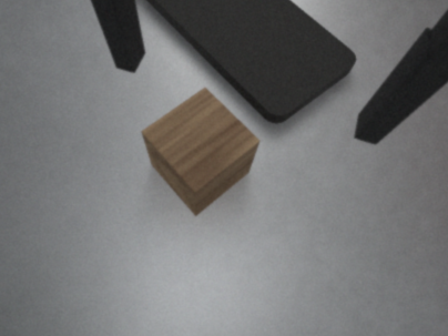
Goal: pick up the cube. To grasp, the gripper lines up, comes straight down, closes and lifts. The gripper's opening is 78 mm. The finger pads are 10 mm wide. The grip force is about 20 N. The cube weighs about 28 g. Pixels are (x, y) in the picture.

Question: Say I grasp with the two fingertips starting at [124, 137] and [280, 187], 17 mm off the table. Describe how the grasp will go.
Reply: It's held firmly, and lifts cleanly.
